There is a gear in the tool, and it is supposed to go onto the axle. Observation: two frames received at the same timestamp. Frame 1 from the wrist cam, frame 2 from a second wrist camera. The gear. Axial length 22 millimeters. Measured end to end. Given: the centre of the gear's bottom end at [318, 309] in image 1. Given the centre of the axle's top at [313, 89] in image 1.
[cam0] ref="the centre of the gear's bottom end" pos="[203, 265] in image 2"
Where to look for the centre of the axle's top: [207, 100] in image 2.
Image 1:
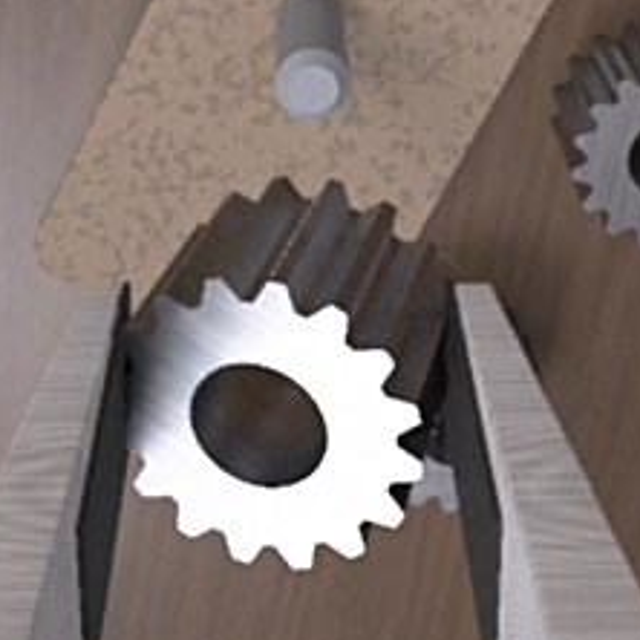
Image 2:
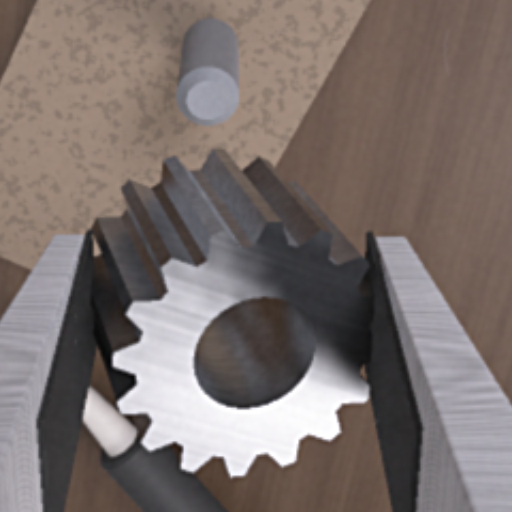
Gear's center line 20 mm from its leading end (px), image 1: [264, 415]
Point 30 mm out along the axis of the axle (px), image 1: [317, 176]
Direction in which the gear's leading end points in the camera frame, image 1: [0.26, -0.30, 0.92]
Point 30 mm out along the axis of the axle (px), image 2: [203, 169]
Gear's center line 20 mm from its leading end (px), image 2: [250, 345]
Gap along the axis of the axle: 62 mm
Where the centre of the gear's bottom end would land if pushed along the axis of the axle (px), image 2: [211, 96]
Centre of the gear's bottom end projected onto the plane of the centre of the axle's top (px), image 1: [309, 94]

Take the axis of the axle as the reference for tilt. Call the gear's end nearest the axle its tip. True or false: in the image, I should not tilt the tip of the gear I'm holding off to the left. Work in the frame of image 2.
True

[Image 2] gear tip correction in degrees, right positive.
17

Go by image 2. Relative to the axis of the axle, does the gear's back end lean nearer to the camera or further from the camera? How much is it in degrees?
Nearer, 2 deg

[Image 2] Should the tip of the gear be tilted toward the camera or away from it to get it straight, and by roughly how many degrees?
Toward the camera, 2°

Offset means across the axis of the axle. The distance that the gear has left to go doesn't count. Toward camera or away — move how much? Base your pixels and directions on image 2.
1 mm away from the camera.

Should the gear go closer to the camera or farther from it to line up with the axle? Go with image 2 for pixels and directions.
Farther
